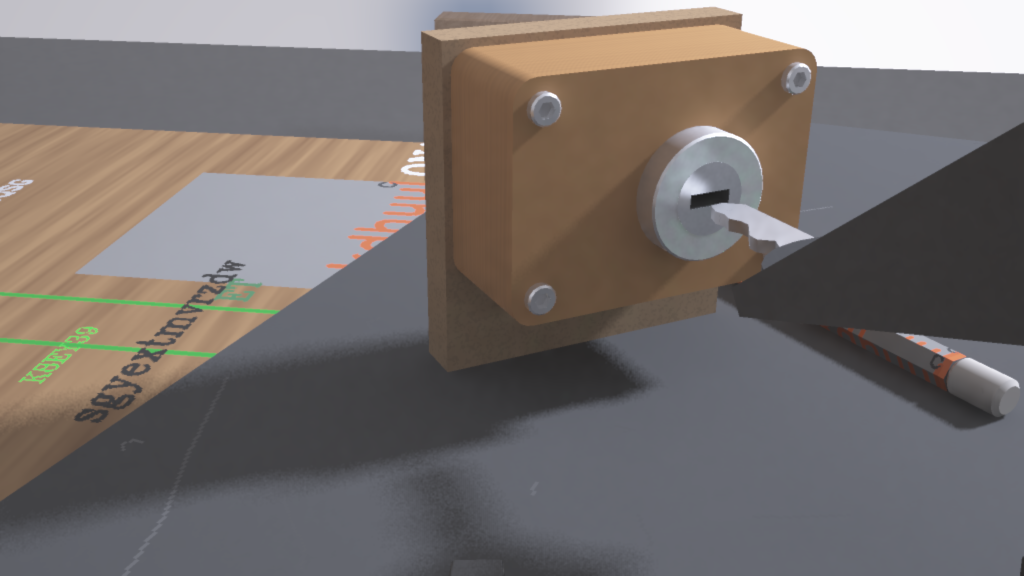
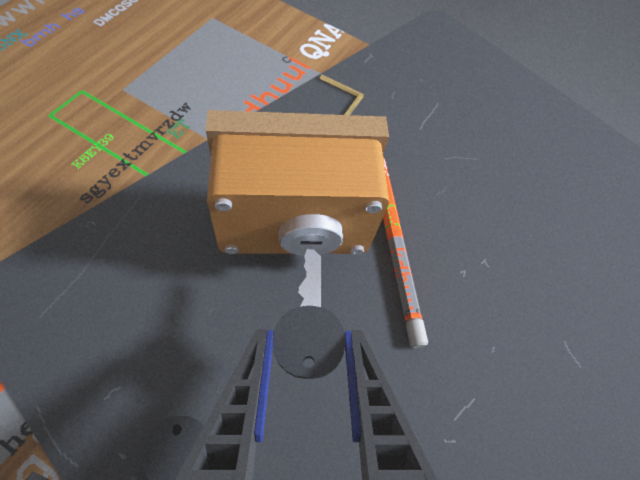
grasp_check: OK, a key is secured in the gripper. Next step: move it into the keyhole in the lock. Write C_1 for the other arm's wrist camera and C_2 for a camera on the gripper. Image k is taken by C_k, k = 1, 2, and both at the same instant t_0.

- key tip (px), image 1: [716, 210]
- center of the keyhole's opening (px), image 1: [709, 199]
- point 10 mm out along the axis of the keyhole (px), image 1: [743, 216]
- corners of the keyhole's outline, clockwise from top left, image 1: [690, 195], [729, 188], [728, 202], [689, 209]
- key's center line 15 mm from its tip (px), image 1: [765, 235]
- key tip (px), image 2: [310, 250]
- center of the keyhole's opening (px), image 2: [311, 242]
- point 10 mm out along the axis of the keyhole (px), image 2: [312, 266]
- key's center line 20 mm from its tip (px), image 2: [309, 298]
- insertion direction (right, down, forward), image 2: [-0.04, -0.89, 0.46]
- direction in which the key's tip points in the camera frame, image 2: [0.00, -0.87, 0.50]
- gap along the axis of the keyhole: 2.9 mm
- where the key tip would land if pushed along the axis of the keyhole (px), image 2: [309, 244]
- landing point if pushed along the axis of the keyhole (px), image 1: [707, 205]
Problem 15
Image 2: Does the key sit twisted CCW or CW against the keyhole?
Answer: It sits twisted 4° CCW.
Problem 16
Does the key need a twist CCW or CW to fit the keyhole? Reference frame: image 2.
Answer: It needs a 4° twist CW.
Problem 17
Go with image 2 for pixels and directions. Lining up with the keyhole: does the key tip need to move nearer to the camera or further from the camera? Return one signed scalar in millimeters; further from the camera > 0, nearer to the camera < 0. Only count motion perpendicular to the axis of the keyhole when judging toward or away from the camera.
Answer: -1.2
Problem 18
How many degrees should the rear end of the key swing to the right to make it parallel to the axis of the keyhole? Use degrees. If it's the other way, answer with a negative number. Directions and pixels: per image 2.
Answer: 2
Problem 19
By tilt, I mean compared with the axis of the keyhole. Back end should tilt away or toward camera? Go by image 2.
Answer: away
